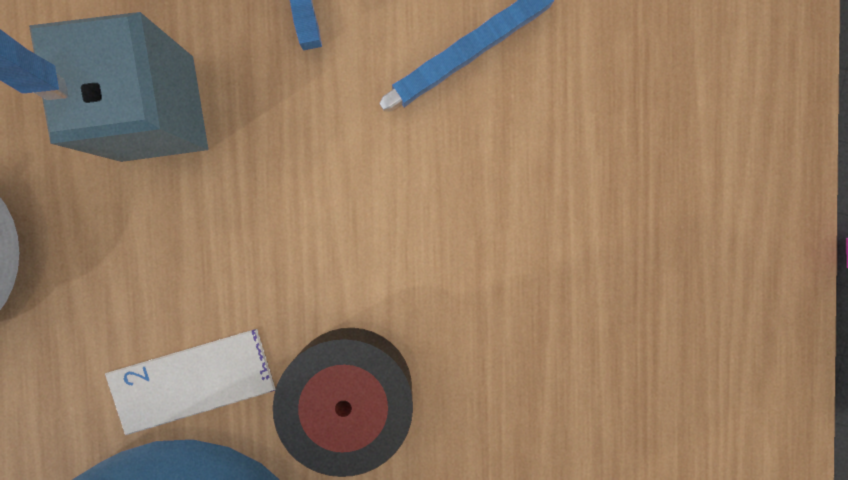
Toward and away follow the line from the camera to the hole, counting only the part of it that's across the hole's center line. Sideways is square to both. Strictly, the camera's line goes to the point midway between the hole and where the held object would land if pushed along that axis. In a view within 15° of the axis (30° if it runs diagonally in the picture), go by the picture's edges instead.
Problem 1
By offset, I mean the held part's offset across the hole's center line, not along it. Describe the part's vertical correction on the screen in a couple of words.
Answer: Move it up
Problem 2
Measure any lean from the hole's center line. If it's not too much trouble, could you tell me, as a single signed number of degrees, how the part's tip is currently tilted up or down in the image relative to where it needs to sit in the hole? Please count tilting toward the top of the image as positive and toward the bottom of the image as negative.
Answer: -7°
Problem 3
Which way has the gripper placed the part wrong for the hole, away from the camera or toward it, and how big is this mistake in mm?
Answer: Toward the camera, 5 mm.
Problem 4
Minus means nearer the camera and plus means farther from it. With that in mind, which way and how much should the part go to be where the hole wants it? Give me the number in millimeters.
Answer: +5 mm
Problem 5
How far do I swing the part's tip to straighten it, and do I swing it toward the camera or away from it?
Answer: 3°, toward the camera
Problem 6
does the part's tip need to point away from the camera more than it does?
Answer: no
